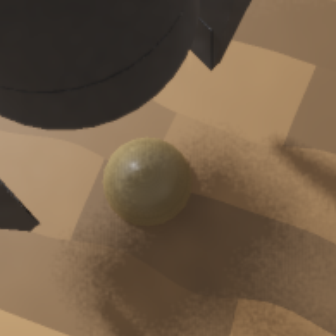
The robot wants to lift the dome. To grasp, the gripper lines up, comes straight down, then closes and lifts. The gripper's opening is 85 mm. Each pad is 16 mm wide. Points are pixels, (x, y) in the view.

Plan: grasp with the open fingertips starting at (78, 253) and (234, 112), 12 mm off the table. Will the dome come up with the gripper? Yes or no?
No
